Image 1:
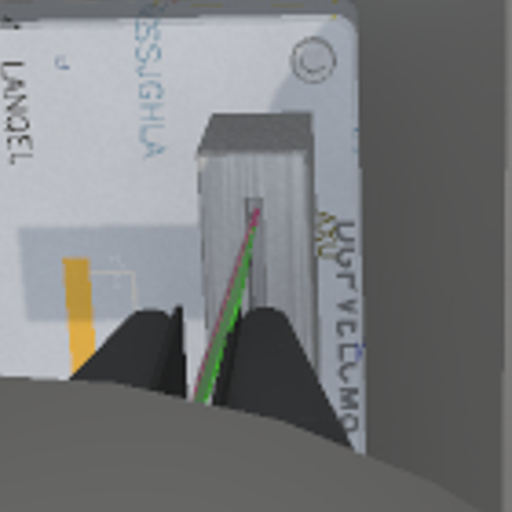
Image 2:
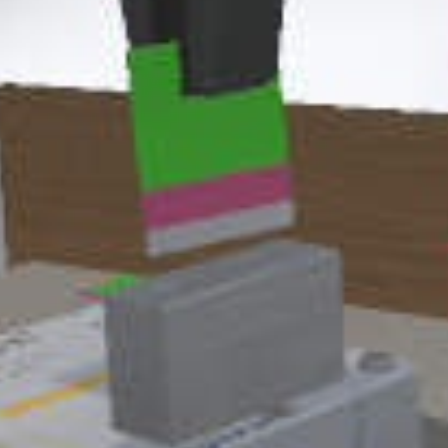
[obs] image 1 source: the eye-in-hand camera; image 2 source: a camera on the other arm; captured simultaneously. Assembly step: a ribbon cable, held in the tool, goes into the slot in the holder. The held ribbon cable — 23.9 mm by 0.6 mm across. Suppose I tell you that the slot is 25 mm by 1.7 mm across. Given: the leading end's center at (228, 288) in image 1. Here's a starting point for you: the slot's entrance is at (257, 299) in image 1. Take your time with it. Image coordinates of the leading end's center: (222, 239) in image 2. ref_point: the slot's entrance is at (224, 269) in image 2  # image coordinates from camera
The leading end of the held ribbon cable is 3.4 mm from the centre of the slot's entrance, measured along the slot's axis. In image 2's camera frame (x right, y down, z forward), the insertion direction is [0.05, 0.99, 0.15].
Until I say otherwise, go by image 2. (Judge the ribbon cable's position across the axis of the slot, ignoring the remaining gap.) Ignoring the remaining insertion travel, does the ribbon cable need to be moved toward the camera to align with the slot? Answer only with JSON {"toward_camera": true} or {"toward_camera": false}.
{"toward_camera": true}
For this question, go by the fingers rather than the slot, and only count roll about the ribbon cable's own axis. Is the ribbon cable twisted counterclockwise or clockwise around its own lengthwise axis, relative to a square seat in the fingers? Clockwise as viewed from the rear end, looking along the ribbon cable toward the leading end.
Clockwise
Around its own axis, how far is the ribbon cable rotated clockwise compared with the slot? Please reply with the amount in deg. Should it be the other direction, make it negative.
20
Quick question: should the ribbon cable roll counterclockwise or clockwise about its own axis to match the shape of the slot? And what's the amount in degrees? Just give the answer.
20 deg counterclockwise
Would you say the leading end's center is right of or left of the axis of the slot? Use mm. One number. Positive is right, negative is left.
-0.1
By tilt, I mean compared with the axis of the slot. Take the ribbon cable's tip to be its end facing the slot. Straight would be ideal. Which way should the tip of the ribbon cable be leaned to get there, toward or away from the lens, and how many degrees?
Toward the lens, 2°
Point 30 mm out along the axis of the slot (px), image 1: (239, 396)
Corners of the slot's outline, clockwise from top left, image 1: (246, 199), (260, 199), (268, 396), (255, 396)
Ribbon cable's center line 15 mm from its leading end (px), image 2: (212, 143)
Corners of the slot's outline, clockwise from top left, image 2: (158, 287), (279, 250), (287, 251), (165, 289)
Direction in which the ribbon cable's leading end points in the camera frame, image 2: [0.09, 0.98, 0.19]
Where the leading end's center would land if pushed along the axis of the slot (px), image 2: (223, 262)
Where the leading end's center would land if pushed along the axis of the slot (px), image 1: (231, 278)
